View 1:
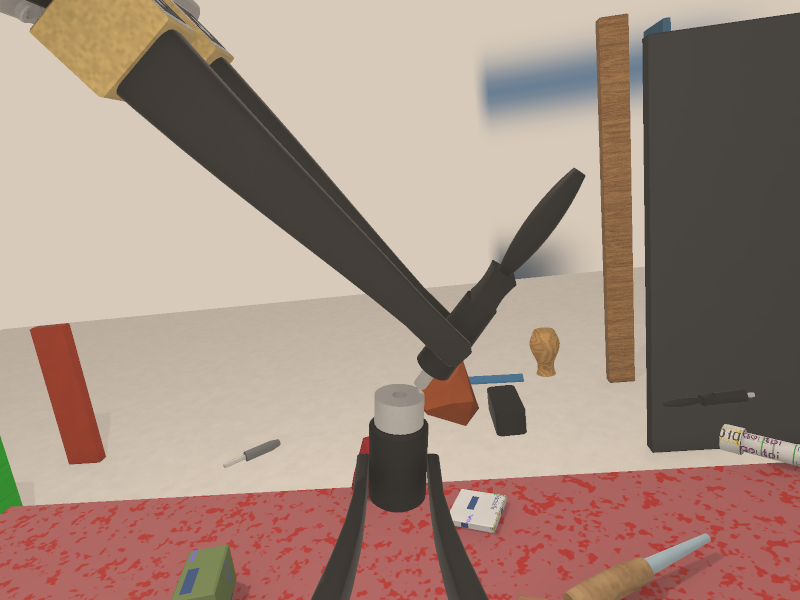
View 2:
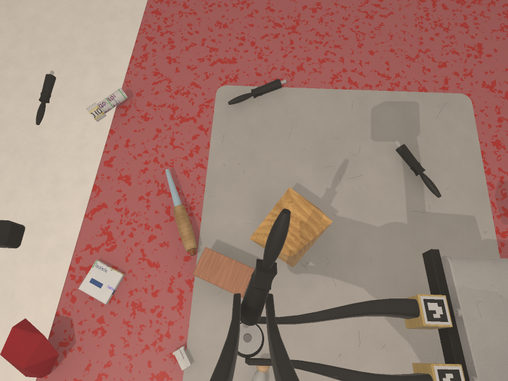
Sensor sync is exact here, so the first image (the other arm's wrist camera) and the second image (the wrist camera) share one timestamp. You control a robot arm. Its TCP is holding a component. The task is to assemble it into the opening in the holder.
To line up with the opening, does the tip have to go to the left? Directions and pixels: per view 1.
Yes

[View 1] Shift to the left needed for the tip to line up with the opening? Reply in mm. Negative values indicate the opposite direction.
5.7

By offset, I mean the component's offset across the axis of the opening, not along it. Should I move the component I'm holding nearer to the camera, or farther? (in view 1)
I should move it nearer.

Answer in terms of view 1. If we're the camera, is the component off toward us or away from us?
away from us

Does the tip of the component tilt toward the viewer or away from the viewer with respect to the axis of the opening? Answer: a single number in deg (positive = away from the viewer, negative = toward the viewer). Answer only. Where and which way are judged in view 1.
11

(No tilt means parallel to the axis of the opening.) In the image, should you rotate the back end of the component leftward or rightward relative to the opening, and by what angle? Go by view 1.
Leftward, 29°

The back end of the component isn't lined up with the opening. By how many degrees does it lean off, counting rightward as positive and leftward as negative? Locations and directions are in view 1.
+29°
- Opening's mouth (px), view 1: (399, 394)
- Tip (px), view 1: (419, 385)
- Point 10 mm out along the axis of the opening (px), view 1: (400, 362)
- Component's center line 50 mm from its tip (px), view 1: (523, 246)
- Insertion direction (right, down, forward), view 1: [-0.02, 0.96, 0.28]
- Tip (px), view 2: (245, 324)
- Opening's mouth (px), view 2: (247, 337)
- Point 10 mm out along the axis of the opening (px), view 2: (247, 336)
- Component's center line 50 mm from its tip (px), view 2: (271, 252)
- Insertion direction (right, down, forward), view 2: [-0.03, 0.46, 0.89]
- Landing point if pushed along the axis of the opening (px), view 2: (245, 325)
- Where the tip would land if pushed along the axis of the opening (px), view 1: (419, 393)

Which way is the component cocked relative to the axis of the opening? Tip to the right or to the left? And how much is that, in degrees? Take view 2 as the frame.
Left, 12°

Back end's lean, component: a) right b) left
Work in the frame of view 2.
a
